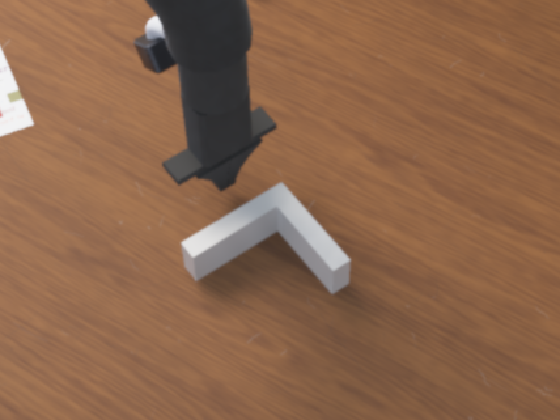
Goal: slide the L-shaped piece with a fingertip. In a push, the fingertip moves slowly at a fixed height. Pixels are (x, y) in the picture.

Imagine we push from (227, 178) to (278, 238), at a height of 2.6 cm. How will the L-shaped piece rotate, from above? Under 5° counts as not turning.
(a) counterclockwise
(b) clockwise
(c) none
c
